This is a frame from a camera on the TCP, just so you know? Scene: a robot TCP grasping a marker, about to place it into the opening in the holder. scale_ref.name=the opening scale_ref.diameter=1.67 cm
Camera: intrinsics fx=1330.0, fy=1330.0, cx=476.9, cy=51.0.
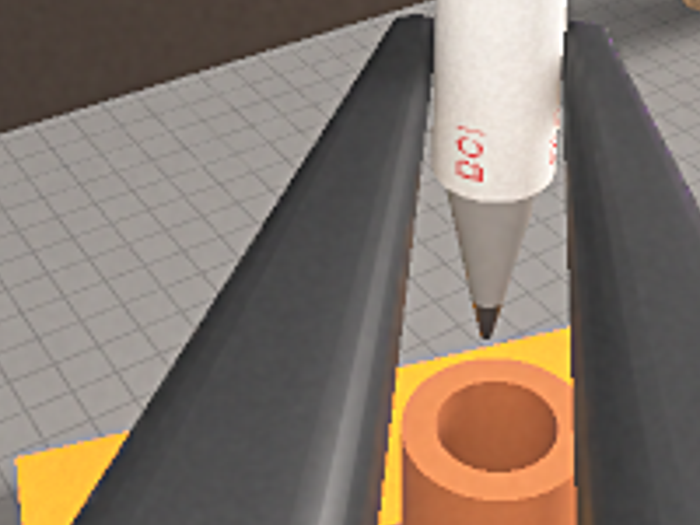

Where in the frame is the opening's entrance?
[496, 425]
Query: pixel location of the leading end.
[486, 336]
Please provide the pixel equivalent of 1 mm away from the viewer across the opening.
5.5
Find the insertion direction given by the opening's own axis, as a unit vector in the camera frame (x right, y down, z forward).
[-0.03, 0.87, 0.50]
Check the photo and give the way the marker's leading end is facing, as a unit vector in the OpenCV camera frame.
[-0.03, 0.87, 0.50]
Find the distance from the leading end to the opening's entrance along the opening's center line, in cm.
0.89 cm
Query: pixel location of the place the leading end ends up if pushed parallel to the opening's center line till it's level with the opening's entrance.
[484, 384]
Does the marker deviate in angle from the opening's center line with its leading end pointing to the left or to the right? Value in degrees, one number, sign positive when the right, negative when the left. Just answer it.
0
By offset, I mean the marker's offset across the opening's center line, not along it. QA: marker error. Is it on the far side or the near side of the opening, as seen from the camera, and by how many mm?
Far side, 7.6 mm
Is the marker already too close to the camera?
No
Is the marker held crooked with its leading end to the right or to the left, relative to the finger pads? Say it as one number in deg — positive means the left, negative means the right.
0
